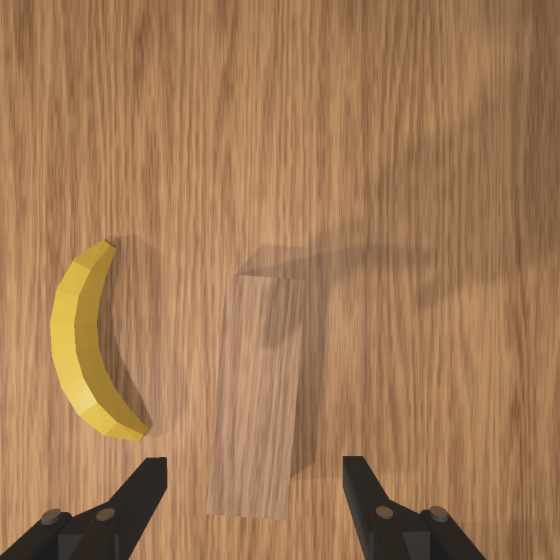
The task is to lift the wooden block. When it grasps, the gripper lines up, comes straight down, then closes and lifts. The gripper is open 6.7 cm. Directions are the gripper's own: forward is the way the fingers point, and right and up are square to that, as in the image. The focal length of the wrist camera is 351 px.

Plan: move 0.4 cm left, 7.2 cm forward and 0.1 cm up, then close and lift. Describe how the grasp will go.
The fingers miss it, and close on air.

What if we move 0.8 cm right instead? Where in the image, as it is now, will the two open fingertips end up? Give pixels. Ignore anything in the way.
(188, 472) and (363, 471)

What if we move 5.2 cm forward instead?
(198, 418) and (324, 417)
